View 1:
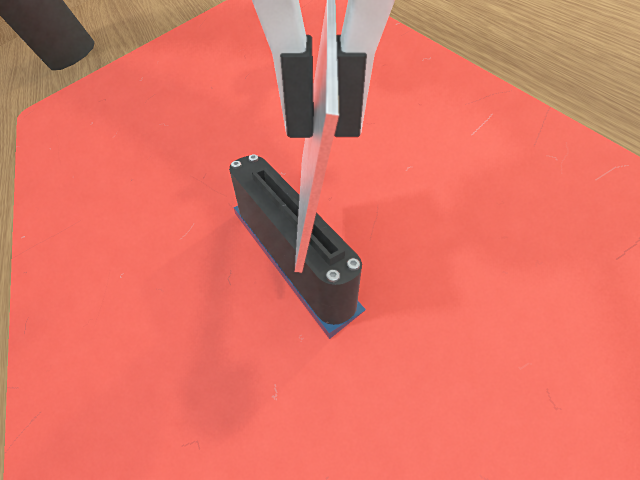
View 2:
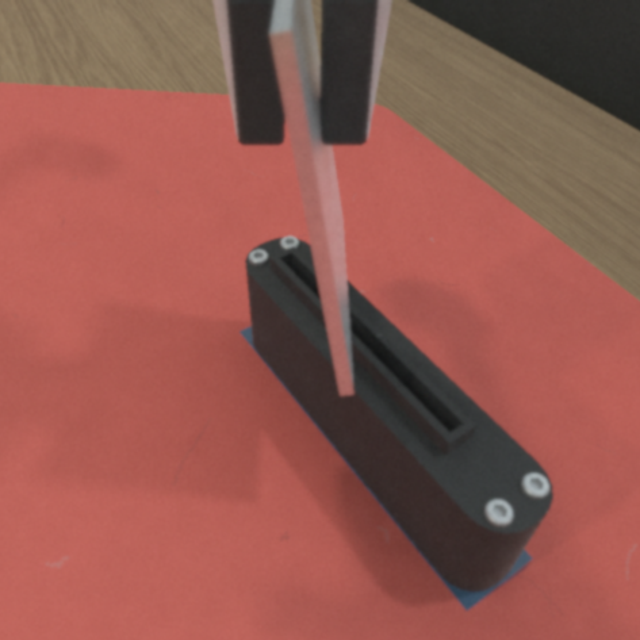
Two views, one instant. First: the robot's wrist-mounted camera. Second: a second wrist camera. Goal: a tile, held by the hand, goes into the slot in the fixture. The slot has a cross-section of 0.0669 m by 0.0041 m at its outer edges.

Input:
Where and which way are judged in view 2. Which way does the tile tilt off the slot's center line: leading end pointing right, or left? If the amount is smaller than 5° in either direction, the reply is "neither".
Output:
Right
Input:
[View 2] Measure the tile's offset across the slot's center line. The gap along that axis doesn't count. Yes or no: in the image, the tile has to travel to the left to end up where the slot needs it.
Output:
No
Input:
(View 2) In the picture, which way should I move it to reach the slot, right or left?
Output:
right
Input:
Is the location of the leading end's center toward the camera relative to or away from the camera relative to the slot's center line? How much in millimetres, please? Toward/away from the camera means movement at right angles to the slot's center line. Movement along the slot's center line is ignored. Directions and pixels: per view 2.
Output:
Away, 7 mm
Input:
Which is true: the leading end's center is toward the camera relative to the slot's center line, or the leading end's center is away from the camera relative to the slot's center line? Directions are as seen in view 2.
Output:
Away
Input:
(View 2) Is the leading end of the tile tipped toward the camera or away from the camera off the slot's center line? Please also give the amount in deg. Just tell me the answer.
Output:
Toward, 5°
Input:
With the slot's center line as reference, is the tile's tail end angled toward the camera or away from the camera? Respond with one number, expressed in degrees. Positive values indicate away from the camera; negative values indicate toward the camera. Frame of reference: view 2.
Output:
+5
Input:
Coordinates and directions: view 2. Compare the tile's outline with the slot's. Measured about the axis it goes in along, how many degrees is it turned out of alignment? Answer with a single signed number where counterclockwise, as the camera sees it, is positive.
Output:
-34 degrees
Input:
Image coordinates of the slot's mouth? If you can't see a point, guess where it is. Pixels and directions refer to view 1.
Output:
[293, 207]
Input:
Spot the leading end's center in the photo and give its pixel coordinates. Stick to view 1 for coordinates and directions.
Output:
[301, 208]
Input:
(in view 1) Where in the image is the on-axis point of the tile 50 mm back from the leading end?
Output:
[319, 111]
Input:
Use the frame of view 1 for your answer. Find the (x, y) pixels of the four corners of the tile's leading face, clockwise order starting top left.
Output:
[301, 158], [307, 159], [301, 272], [294, 272]
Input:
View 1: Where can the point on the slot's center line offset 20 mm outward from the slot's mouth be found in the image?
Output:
[290, 172]
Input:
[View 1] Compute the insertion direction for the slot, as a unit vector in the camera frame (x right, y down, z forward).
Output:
[0.01, 0.67, 0.74]
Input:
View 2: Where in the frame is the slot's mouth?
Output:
[360, 331]
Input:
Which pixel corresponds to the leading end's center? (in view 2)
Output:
[342, 294]
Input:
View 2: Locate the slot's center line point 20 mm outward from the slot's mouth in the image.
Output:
[367, 270]
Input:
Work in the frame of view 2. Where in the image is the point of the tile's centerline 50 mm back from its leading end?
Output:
[309, 95]
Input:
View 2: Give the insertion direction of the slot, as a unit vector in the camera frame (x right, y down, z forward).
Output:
[0.01, 0.67, 0.74]
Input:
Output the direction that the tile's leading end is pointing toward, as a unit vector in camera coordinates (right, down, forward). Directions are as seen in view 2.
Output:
[0.17, 0.73, 0.66]
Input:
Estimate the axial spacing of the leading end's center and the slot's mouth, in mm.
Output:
5 mm
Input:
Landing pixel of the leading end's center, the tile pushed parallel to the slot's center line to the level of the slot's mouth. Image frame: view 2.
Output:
[341, 310]
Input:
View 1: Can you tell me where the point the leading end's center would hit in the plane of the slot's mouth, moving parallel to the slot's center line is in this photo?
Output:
[302, 217]
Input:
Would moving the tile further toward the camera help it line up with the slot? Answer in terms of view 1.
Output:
No
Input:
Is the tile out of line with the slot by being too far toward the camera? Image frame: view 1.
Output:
Yes
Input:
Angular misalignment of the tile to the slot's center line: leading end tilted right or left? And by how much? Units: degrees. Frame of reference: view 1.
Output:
Left, 9°
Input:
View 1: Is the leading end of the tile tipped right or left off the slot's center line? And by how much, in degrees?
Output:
Left, 9°
